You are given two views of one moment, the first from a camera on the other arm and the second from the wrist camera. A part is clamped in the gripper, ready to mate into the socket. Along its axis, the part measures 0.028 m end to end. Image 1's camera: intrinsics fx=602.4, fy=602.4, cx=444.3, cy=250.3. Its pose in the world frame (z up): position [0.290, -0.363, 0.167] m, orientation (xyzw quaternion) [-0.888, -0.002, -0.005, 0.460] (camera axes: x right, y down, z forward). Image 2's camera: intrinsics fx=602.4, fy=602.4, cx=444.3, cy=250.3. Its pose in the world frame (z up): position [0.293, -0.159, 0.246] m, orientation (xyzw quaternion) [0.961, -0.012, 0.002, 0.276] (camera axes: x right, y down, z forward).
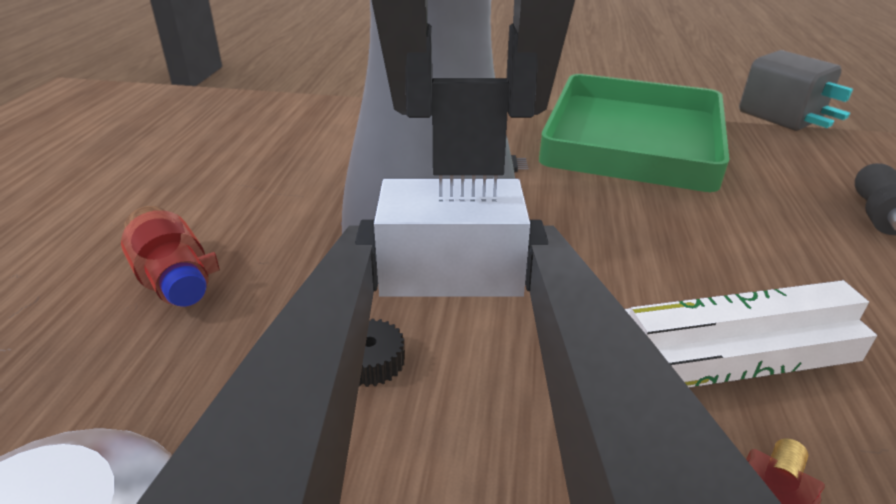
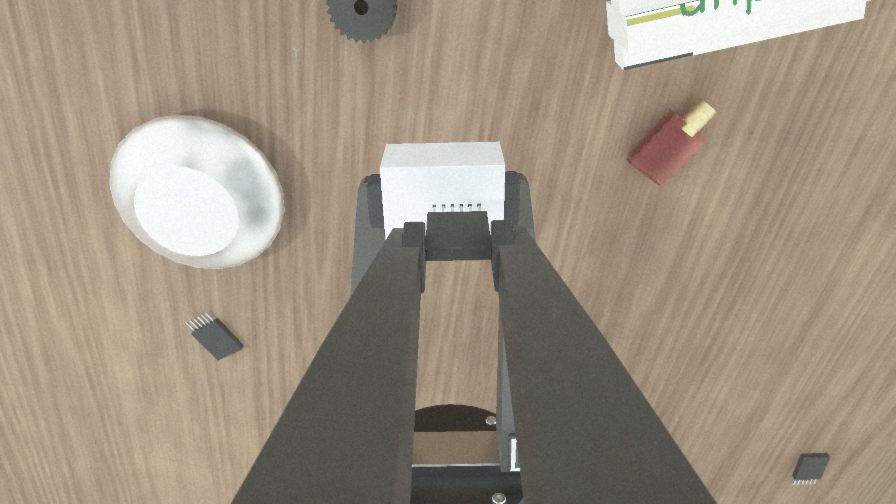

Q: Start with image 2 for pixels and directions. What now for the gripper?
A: It's lined up and straight, so push it straight in.
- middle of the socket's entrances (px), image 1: [467, 200]
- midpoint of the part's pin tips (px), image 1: [467, 196]
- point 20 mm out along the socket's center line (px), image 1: [469, 118]
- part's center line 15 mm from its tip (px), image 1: [469, 136]
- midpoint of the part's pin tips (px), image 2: [456, 207]
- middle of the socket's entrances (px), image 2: [456, 206]
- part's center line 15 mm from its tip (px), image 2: [457, 231]
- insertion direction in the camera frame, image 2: [0.00, -0.48, 0.88]
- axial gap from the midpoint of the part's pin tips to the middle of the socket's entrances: 1.0 mm
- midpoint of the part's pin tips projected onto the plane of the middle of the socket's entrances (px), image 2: [456, 206]
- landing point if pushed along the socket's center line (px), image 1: [467, 200]
